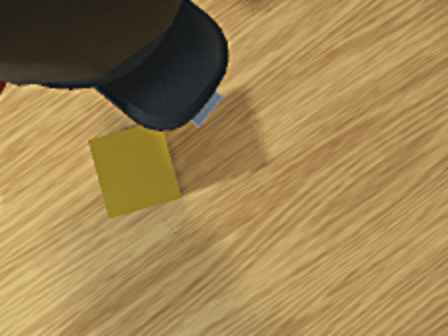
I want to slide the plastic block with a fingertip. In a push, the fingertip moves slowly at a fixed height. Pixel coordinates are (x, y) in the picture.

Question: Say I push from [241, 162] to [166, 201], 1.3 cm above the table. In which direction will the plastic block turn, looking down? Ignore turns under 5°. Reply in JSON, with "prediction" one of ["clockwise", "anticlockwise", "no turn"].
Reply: {"prediction": "clockwise"}
